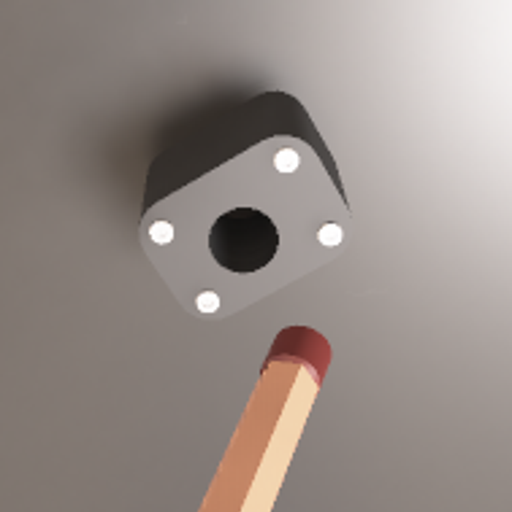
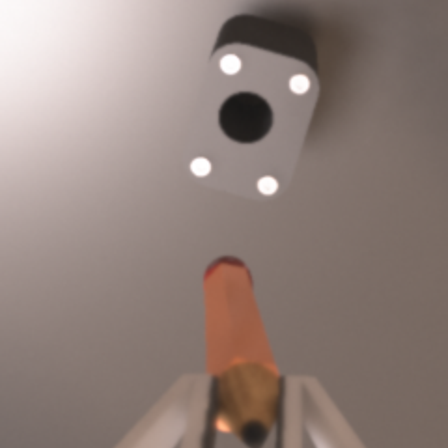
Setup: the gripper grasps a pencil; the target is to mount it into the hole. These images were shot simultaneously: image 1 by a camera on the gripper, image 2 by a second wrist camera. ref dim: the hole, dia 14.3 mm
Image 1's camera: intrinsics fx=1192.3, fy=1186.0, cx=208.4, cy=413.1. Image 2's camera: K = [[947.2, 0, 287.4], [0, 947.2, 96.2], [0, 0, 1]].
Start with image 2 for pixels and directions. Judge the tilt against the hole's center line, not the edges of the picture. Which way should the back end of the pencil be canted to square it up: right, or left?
It should be canted left.
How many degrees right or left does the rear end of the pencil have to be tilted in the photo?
3° left.
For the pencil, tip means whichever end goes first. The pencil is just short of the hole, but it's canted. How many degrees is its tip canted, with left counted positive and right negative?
+3°
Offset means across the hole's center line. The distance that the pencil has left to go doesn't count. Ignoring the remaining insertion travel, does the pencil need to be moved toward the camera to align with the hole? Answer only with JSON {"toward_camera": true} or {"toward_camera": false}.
{"toward_camera": true}
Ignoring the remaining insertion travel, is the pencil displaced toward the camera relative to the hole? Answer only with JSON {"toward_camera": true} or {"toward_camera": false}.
{"toward_camera": false}
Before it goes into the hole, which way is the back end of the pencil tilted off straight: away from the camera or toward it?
The back end is tilted 20° toward the camera.
